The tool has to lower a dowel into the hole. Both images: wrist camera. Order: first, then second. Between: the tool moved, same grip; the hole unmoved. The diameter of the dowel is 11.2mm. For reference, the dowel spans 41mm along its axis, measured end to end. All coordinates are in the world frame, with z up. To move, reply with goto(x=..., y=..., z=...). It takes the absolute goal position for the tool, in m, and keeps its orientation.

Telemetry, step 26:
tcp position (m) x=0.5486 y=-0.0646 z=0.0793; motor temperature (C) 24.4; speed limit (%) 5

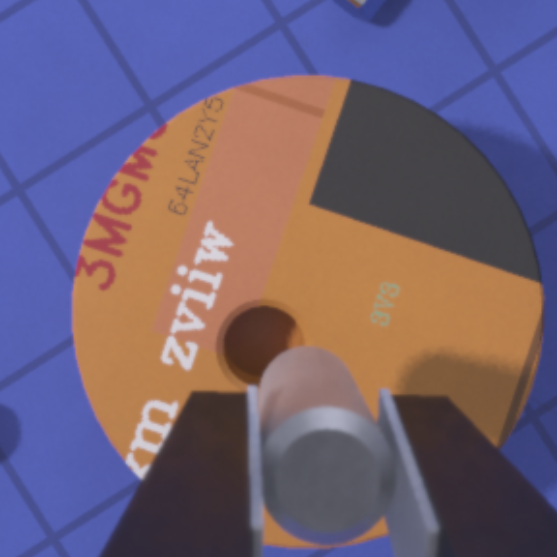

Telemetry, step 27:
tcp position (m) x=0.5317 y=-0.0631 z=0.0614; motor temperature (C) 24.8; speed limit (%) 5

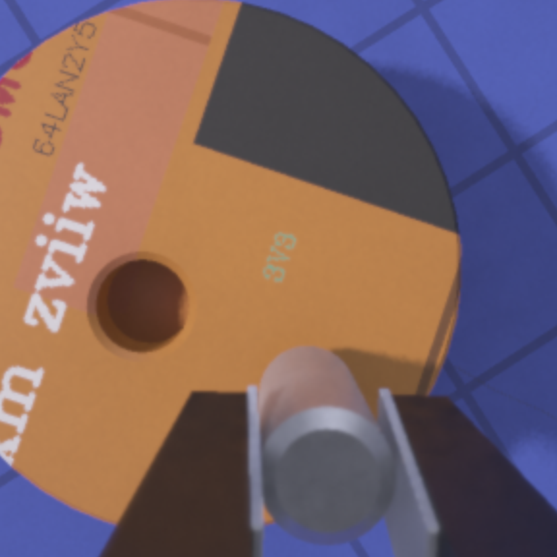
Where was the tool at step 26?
x=0.5486 y=-0.0646 z=0.0793
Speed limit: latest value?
5%
